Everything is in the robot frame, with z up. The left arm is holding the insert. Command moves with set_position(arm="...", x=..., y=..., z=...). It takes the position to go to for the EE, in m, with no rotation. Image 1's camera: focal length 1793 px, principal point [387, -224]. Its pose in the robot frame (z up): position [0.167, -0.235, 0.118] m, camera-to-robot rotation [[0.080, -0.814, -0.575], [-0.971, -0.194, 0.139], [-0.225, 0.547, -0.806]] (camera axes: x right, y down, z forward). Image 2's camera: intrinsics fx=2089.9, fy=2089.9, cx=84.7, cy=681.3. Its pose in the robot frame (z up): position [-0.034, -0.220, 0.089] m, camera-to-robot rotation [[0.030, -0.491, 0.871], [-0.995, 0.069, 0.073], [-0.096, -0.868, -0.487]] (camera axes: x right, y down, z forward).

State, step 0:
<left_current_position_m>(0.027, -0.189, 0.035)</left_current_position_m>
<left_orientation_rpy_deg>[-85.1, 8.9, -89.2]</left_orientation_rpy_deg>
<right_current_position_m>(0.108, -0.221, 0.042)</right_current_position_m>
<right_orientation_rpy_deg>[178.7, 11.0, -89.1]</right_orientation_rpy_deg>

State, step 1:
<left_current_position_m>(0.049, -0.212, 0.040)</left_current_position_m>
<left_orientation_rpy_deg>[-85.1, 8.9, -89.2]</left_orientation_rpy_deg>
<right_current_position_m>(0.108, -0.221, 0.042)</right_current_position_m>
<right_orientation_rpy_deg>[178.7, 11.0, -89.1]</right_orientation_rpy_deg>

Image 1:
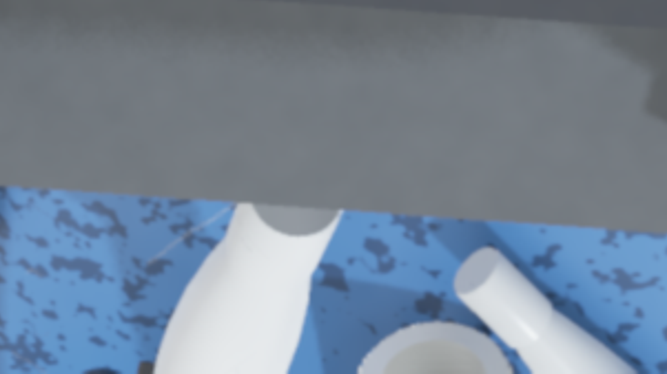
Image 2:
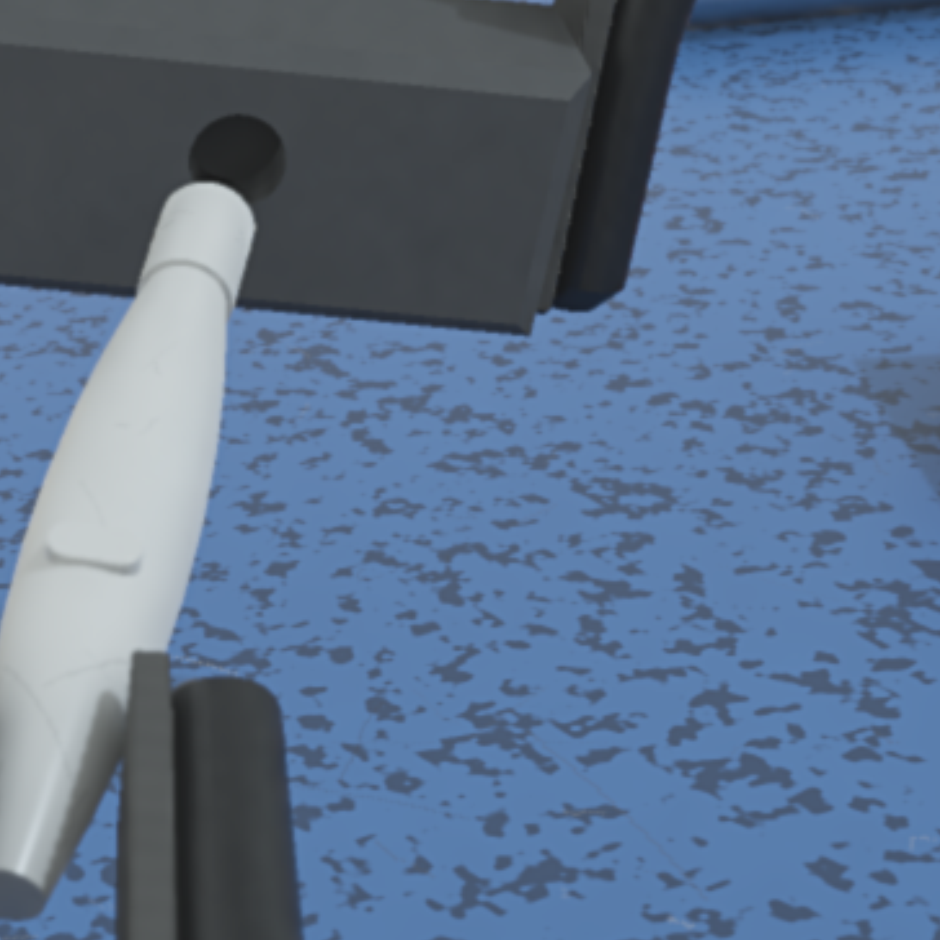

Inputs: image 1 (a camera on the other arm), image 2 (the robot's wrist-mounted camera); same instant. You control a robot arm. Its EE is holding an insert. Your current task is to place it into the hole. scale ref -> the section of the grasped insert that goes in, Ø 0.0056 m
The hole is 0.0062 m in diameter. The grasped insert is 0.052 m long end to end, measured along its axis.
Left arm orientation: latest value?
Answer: [-85.1, 8.9, -89.2]

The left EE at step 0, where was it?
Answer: (0.027, -0.189, 0.035)

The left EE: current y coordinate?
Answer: -0.212 m

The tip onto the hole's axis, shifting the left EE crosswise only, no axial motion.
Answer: set_position(arm="left", x=0.049, y=-0.214, z=0.040)

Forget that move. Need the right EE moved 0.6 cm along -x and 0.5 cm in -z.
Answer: set_position(arm="right", x=0.102, y=-0.221, z=0.037)
